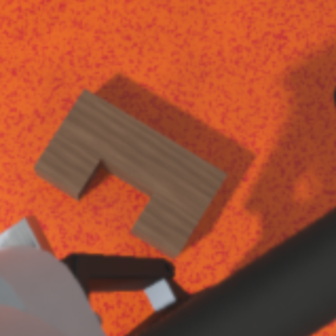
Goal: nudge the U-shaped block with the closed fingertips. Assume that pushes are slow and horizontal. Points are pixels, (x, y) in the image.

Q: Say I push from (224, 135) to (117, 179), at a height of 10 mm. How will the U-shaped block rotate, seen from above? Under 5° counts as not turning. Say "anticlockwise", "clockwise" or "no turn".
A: clockwise
